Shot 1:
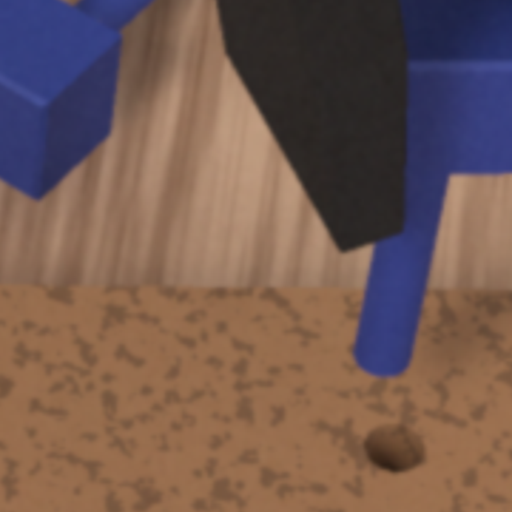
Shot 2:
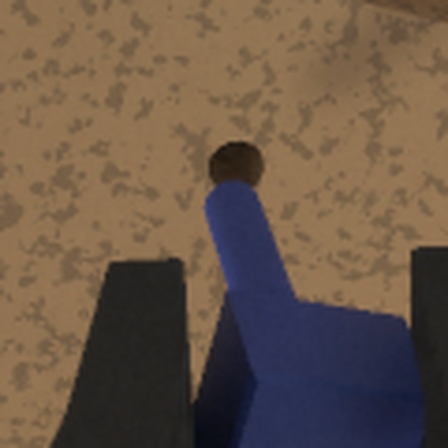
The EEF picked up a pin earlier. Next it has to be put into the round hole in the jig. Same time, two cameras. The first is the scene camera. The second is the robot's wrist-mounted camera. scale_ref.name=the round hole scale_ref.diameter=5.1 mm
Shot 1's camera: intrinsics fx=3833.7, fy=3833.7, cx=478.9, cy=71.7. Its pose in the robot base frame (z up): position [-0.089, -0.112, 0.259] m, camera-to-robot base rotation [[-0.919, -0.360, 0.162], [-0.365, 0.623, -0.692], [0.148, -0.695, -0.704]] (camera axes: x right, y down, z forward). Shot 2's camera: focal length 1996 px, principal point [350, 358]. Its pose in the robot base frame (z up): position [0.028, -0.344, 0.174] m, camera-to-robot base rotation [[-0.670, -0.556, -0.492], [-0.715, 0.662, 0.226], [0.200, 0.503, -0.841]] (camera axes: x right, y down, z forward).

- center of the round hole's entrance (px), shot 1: [394, 447]
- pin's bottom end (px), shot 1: [382, 354]
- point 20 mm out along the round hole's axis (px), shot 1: [428, 288]
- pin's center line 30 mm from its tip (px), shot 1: [434, 96]
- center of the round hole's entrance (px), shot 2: [236, 167]
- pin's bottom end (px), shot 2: [232, 206]
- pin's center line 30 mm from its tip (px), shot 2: [296, 393]
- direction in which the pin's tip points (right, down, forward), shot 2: [-0.20, -0.50, 0.84]
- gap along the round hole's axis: 10.8 mm
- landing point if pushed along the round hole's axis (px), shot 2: [213, 152]
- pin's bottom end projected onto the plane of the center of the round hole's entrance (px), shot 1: [365, 439]
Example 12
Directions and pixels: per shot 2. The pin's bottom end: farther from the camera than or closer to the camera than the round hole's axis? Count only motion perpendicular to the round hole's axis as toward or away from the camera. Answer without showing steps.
closer
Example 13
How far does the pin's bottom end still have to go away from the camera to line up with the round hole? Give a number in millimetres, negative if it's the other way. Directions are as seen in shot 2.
+2.1
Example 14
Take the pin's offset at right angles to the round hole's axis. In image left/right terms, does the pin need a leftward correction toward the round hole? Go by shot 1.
No
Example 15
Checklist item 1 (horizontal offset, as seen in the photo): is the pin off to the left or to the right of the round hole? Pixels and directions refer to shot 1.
Left
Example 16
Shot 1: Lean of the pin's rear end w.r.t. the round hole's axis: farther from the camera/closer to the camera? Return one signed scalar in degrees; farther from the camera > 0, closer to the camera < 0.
0
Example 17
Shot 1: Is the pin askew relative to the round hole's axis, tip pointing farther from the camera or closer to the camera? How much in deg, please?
0°
